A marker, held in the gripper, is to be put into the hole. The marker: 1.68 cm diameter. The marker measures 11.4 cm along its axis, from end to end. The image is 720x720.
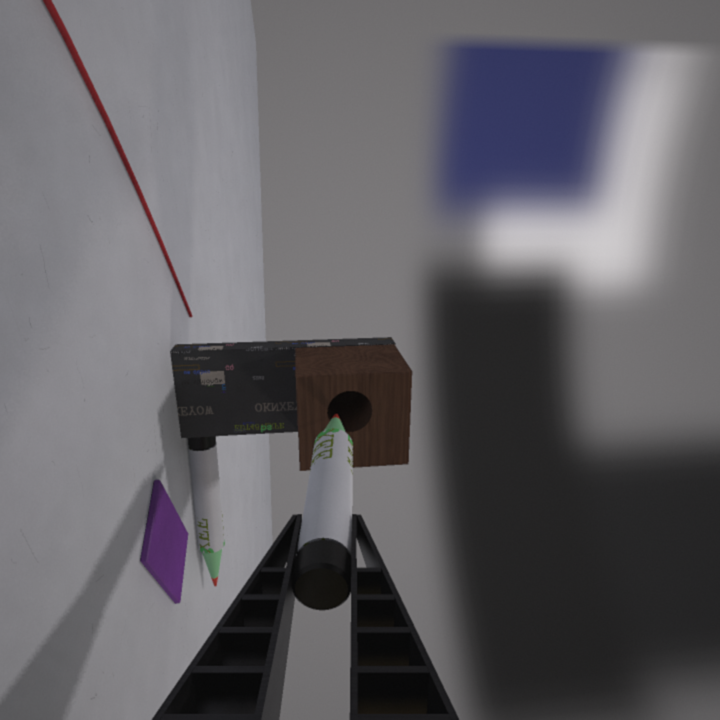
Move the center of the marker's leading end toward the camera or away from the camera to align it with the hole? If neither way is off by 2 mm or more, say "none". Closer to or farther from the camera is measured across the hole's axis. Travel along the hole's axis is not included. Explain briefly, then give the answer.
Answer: Leading end at (336, 415), hole at (349, 411)
Gap along the axis ≈ 0.2 mm
Pushed straight in, it lands at (336, 415)
Its miss has a component of 0.2 px away from the camera
Scale that way ≈ 1.82 px/mm
Offset = 0.2 / 1.82 = 0.1 mm
So: none
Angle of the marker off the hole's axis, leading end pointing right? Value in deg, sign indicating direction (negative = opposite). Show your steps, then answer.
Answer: Leading end at (336, 415)
50 mm back along its center line: (331, 468)
If it were straight, that would be at (346, 468)
The difference has a component of 14.3 px left
At about 2.5 px/mm, that's 14.3 / 2.5 = 5.7 mm
Its rear end leans asin(5.7 / 50) = 7° that way, so its leading end points right
So: +7
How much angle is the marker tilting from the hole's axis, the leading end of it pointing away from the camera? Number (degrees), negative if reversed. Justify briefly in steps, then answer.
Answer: If it were straight, the marker would be seen about 26° from end-on
It's seen about 25° from end-on
Its rear end leans 26 - 25 = 1° toward the camera, so its leading end points away from the camera
So: +1
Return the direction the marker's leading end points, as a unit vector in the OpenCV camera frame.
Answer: [0.00, -0.32, 0.95]
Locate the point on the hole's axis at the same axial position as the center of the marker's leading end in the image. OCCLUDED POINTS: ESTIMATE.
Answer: (349, 412)
